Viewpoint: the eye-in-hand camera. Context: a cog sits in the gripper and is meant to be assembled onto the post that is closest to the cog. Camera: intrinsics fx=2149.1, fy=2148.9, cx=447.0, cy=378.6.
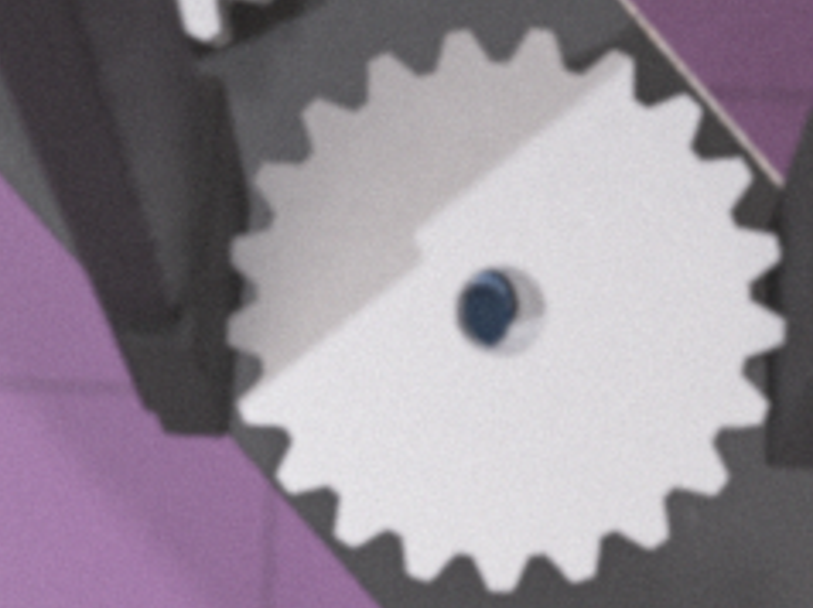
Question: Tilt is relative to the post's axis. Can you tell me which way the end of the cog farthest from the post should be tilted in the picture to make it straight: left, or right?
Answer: Right
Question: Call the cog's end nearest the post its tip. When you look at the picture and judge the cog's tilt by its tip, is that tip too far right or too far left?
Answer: The tip is too far right.
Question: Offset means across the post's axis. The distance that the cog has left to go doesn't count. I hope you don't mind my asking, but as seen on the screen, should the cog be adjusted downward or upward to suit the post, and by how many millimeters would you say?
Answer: Downward, 1.0 mm
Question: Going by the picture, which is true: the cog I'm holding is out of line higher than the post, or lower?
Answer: higher
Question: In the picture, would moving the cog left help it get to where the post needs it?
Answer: Yes
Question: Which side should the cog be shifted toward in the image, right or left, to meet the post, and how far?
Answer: Left, 2.5 mm
